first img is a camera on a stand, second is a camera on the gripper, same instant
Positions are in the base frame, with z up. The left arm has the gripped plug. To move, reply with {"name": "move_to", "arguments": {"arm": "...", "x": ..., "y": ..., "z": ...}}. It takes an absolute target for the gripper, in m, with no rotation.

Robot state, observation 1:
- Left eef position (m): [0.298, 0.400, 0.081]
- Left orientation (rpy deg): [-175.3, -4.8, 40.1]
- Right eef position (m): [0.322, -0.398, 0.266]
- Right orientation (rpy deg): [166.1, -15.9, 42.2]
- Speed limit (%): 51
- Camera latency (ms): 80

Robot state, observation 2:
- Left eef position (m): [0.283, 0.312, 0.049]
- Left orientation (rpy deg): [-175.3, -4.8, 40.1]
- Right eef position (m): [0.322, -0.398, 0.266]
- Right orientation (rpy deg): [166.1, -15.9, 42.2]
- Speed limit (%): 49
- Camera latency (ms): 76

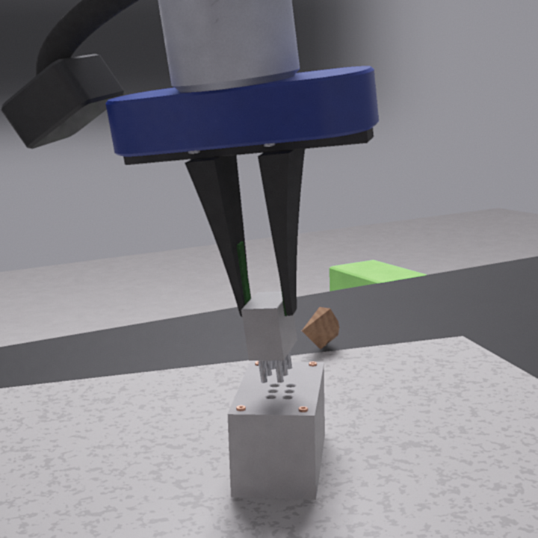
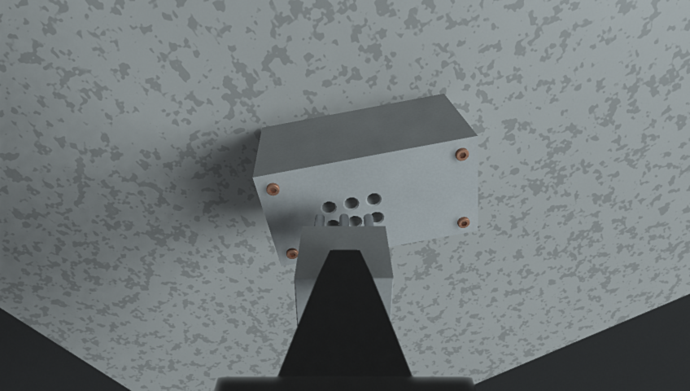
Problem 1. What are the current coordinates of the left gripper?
[0.283, 0.312, 0.049]
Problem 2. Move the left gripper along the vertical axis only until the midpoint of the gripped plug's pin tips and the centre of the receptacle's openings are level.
{"name": "move_to", "arguments": {"arm": "left", "x": 0.283, "y": 0.312, "z": 0.039}}
